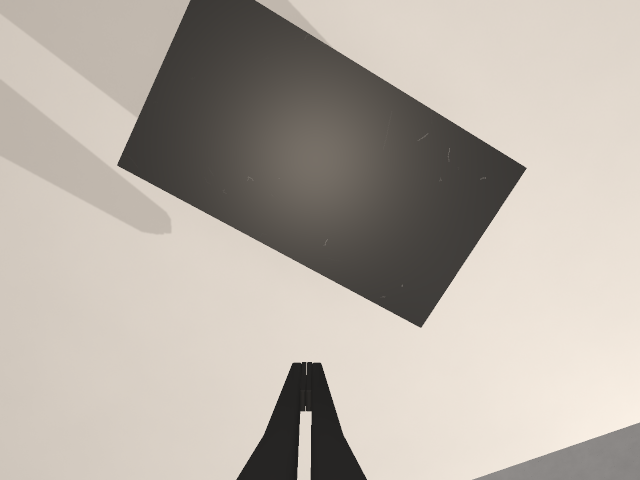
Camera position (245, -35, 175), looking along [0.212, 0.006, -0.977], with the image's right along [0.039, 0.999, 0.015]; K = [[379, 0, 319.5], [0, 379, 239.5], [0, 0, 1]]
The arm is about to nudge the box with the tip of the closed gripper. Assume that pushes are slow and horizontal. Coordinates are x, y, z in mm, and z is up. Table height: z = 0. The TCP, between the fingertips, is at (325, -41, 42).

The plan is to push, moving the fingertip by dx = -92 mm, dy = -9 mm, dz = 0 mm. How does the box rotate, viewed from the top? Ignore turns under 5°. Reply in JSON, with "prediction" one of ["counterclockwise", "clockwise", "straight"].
{"prediction": "clockwise"}

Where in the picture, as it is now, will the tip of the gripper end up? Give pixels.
(267, 125)

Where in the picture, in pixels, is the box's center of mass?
(321, 164)

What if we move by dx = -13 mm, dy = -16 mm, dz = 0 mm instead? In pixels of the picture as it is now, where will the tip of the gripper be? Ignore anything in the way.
(263, 342)

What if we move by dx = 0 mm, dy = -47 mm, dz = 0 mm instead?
(184, 376)

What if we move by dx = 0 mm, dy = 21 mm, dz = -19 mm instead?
(354, 345)

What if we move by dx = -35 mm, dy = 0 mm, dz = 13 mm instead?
(301, 298)

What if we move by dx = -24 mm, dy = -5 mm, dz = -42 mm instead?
(296, 278)
